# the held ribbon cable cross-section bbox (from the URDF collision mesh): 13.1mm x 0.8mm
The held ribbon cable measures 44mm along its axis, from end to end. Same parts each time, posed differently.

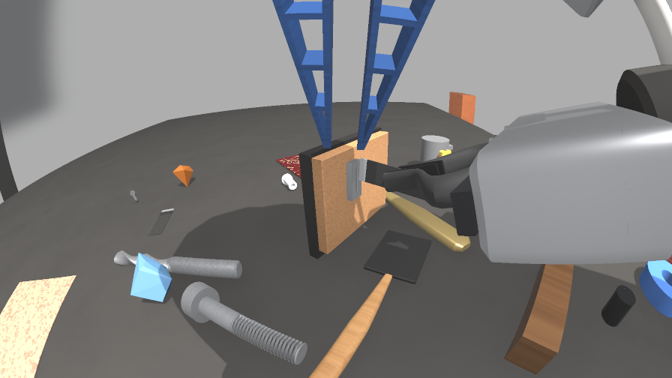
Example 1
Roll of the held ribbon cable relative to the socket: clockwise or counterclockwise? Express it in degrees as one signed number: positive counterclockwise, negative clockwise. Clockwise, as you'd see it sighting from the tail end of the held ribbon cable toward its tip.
0.7
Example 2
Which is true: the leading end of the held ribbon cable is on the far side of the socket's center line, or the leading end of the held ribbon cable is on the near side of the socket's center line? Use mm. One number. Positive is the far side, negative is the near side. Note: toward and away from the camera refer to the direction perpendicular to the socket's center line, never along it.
-3.3
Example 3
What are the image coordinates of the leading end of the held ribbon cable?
(359, 169)
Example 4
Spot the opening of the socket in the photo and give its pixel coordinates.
(356, 180)
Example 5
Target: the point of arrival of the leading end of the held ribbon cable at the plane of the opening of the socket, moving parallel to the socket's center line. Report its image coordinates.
(356, 168)

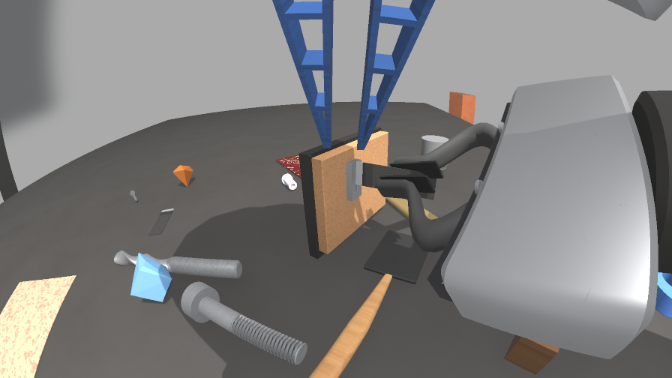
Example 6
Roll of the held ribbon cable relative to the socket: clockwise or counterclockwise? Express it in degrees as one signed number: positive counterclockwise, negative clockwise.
-5.0
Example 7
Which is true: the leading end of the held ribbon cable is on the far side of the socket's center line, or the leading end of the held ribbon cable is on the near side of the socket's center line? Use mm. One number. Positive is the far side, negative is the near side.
-3.1
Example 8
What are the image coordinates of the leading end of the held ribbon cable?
(356, 172)
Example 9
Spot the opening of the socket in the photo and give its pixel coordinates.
(356, 180)
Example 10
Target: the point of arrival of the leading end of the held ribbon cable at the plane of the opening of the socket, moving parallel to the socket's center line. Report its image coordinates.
(355, 172)

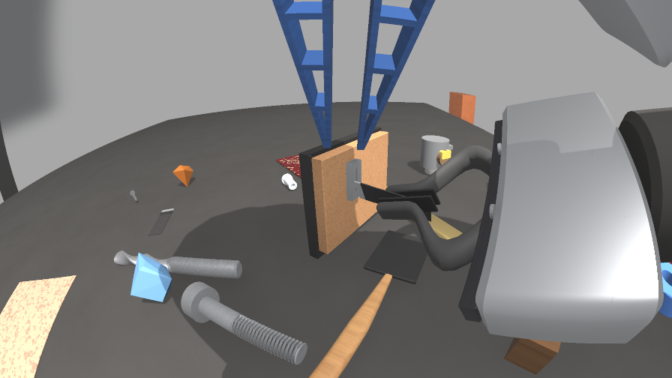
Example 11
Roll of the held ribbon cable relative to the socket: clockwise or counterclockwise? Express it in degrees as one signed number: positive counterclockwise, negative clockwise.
24.0
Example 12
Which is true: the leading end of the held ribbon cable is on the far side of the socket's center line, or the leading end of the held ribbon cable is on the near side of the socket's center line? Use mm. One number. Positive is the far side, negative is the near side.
-0.3
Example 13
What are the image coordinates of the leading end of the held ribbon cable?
(357, 189)
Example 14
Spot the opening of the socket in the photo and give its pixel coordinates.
(356, 180)
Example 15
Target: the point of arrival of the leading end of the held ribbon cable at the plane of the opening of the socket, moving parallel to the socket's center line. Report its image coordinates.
(354, 188)
